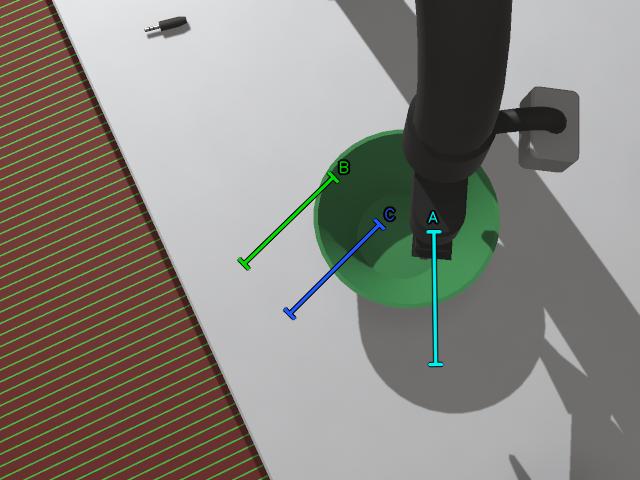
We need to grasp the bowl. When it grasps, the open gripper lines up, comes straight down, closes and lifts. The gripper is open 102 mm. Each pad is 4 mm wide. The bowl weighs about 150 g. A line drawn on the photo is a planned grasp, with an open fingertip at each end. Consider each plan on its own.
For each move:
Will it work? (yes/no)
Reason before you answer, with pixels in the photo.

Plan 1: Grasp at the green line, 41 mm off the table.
Open fingertips: (243, 263) and (333, 177)
Way in: a finger hits the bowl at (334, 165).
Answer: no

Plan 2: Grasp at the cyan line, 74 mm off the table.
Open fingertips: (435, 364) and (433, 231)
Way in: clear.
Between the pads: nothing. They close 11 mm short of it.
Answer: no
